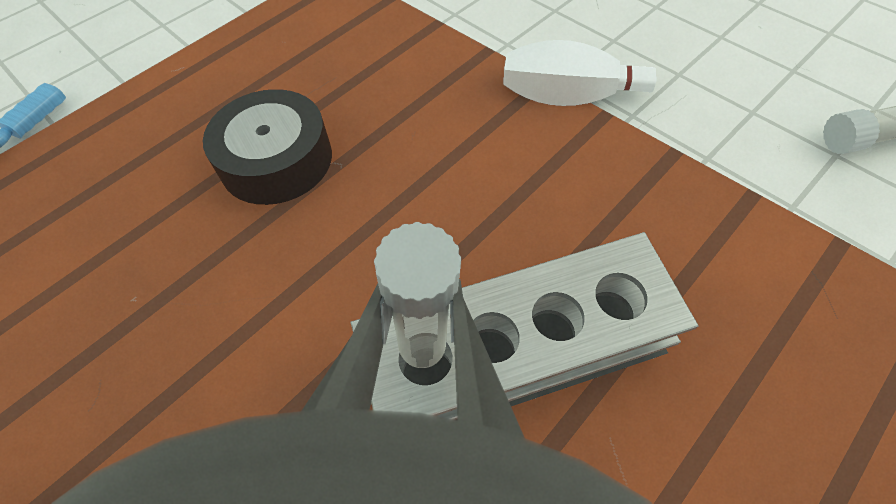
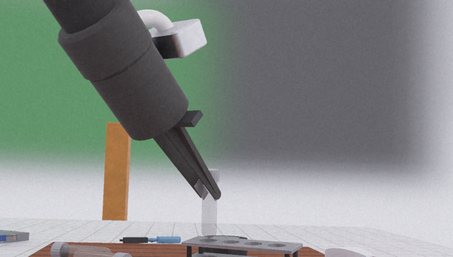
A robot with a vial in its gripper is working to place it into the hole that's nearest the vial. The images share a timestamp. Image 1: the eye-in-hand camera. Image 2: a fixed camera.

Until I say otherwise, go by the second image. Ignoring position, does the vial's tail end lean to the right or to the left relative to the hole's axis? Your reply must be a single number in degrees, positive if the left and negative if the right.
-1
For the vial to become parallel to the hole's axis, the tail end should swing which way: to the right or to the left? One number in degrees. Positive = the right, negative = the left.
-1
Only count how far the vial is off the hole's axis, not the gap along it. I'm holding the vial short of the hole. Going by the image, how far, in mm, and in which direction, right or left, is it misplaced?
0.7 mm, right
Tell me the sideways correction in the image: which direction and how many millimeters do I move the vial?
Left, 0.7 mm
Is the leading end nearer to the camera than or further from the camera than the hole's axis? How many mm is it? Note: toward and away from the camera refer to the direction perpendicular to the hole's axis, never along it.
2.1 mm further
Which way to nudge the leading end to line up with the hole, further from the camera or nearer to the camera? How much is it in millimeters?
2.1 mm nearer
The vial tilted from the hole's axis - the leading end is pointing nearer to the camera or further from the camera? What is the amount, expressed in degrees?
2° further
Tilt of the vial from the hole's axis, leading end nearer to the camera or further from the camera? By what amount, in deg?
2° further
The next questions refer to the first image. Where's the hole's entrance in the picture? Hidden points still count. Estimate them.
(425, 358)
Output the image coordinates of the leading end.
(422, 350)
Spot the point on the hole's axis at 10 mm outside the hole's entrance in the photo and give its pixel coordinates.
(423, 348)
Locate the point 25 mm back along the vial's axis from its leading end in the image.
(421, 324)
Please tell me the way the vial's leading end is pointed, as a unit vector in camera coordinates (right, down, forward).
[-0.02, 0.45, 0.89]
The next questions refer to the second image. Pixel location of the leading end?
(209, 238)
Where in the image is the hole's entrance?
(208, 240)
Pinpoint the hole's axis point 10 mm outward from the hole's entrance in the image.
(208, 229)
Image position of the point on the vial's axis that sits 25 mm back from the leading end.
(209, 212)
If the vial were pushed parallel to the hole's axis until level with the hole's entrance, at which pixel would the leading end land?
(209, 239)
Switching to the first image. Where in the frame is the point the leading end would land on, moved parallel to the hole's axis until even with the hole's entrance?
(422, 352)
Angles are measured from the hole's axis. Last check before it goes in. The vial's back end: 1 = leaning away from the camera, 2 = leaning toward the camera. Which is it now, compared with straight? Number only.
2
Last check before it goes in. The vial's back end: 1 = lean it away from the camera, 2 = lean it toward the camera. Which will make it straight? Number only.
1
